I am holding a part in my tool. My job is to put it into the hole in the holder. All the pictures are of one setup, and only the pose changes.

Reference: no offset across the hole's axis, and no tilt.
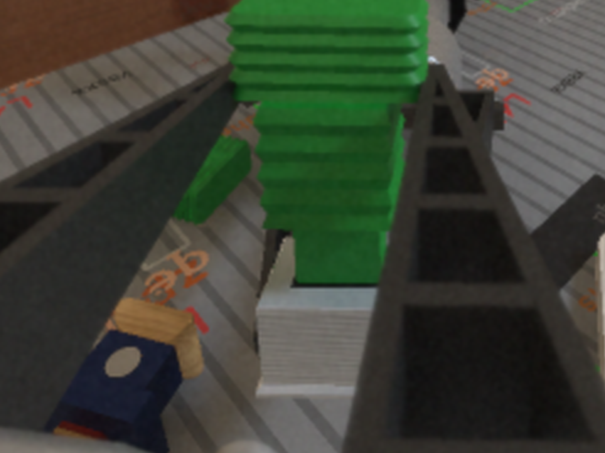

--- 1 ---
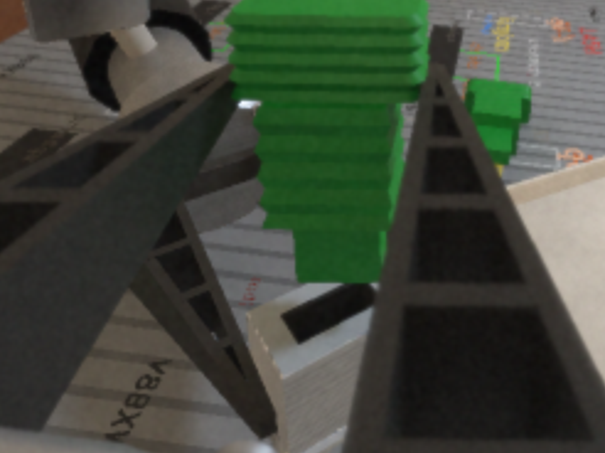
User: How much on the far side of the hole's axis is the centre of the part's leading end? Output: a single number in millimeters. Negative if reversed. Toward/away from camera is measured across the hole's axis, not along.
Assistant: 1.5
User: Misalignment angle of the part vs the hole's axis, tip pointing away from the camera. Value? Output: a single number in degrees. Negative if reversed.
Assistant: 2
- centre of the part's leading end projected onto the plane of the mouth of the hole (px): (344, 300)

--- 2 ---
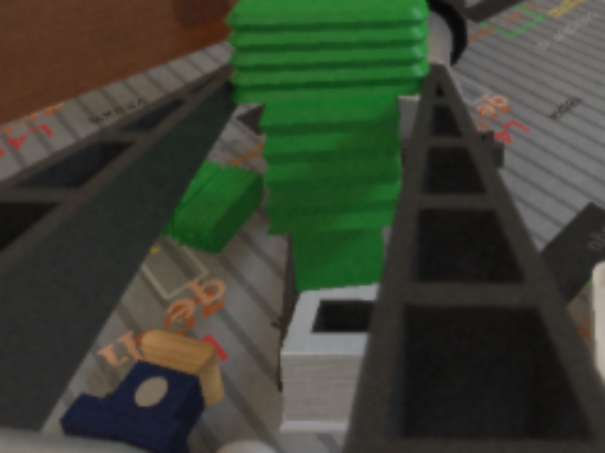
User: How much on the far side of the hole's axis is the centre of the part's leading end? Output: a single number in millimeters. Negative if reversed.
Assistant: -12.3
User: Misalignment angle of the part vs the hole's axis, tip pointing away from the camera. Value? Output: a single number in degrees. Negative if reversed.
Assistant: -2
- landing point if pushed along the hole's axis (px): (345, 353)

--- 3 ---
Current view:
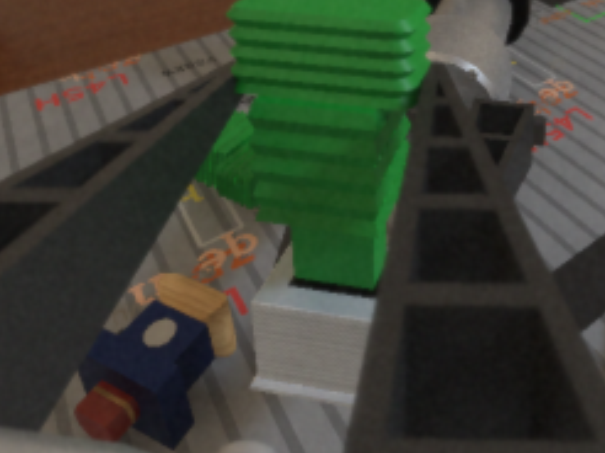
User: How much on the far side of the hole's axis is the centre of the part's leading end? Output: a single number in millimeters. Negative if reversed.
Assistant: 0.1
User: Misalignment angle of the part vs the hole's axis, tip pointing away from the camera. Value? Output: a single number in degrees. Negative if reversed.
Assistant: 0
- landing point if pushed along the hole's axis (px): (341, 274)

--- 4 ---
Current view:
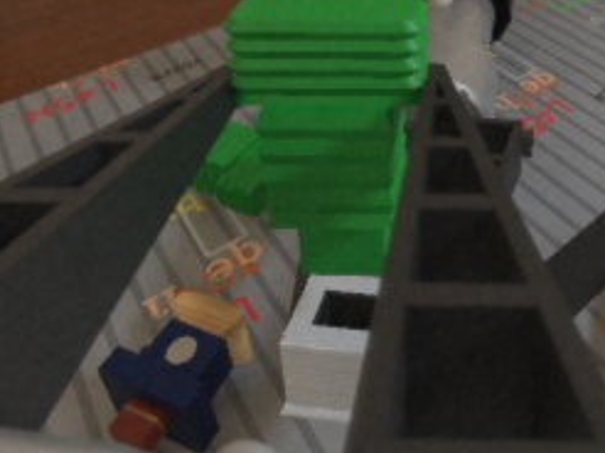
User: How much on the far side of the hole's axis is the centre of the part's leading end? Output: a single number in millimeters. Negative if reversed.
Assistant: -5.4
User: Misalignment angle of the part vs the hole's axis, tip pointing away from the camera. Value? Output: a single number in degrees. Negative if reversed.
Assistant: -1
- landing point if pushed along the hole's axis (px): (352, 328)

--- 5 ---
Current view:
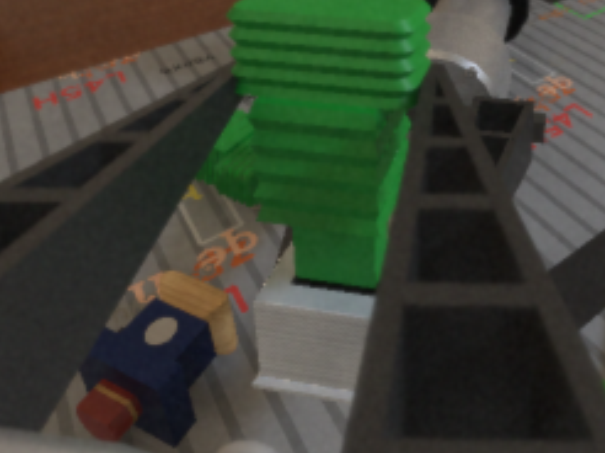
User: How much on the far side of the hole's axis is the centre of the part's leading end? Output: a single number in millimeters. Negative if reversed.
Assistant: 0.0
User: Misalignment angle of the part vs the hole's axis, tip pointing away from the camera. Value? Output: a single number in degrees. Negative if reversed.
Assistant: 0
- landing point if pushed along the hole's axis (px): (342, 273)

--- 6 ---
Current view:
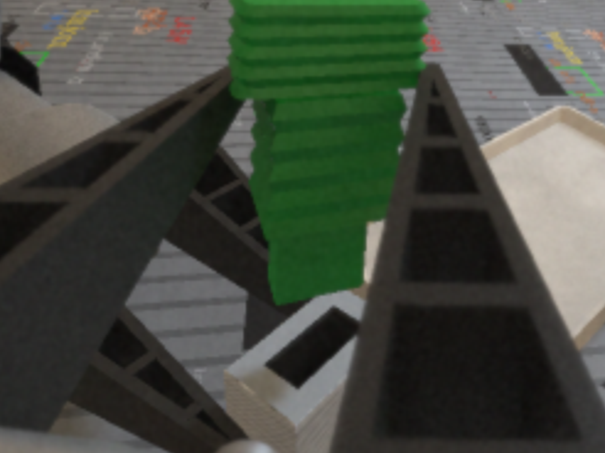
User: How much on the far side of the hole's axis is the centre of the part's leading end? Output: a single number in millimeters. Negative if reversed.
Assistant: -0.1
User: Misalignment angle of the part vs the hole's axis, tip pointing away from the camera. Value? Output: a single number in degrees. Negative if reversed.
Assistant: -5
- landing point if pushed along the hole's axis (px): (317, 344)

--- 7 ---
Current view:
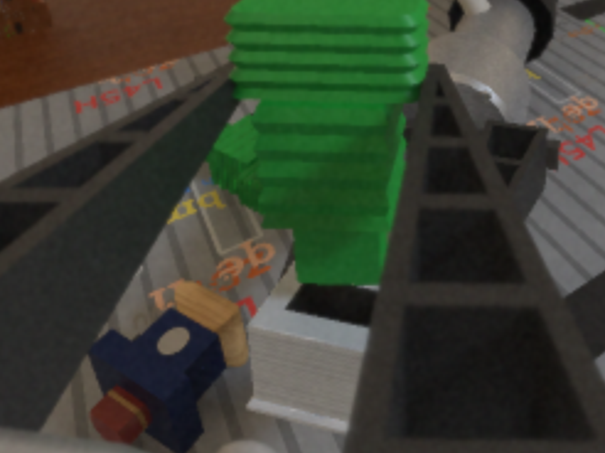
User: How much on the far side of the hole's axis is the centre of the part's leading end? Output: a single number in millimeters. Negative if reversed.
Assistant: 0.1
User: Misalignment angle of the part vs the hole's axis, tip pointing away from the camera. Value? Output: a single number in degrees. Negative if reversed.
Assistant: -1
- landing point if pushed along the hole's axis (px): (344, 299)
